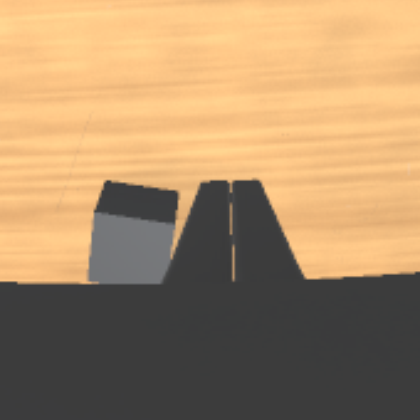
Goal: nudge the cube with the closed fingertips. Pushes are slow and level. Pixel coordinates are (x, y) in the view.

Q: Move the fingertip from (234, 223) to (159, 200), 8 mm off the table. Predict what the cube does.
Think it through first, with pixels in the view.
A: In the view, it goes mostly left.
The center of mass is at (134, 235). Projected to the push's height, it's at (136, 227).
The push's line passes above the center of mass.
Pushing left, above the center of mass, turns it counterclockwise.
Answer: It slides, and turns counterclockwise by about 35° (seen from above).
